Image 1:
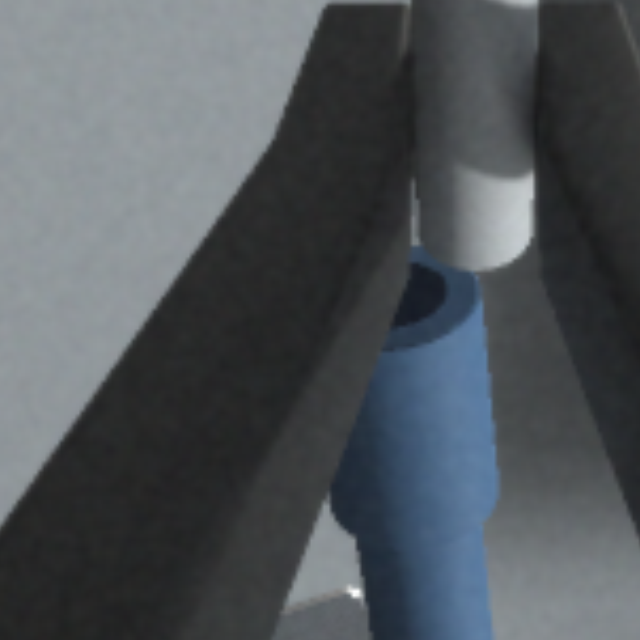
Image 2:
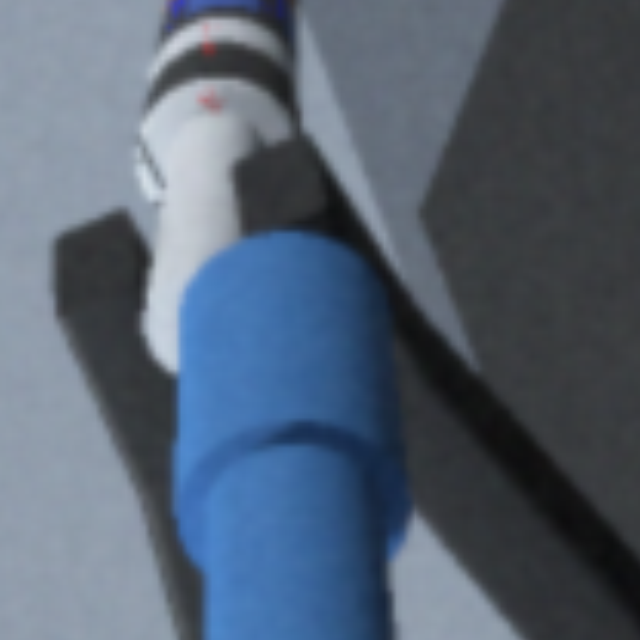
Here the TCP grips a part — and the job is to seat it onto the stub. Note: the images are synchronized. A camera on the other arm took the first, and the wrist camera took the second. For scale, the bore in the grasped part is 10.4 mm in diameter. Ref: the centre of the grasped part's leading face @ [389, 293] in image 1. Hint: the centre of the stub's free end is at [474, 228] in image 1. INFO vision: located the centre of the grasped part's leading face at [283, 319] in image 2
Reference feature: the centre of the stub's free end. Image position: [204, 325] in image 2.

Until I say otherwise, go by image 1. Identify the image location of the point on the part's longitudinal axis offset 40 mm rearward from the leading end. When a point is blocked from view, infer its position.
[427, 603]

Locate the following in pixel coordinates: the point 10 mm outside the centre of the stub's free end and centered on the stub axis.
[474, 303]

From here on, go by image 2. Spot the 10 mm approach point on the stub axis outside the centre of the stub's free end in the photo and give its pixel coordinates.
[200, 368]

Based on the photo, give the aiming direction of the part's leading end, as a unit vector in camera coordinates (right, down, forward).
[-0.05, -0.58, 0.81]

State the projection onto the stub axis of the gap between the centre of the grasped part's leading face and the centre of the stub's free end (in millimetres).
10.2 mm

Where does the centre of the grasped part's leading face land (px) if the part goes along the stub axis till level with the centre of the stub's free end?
[283, 276]

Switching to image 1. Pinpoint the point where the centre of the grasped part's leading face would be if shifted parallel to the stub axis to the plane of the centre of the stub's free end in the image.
[385, 216]

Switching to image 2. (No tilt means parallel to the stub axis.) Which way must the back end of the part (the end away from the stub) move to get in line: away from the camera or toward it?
Toward it

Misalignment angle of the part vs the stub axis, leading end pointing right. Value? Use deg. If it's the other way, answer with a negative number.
-2

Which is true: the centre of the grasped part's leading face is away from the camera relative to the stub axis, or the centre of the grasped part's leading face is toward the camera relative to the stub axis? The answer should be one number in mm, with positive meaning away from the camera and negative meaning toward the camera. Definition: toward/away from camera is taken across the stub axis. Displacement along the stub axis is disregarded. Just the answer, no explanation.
-4.5

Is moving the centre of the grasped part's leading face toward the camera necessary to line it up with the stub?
No

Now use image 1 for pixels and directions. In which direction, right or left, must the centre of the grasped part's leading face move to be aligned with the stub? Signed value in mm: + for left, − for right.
-7.5

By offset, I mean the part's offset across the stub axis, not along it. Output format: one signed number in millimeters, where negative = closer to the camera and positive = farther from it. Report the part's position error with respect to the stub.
1.5

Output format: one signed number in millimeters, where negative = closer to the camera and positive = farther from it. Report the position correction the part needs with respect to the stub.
-1.5
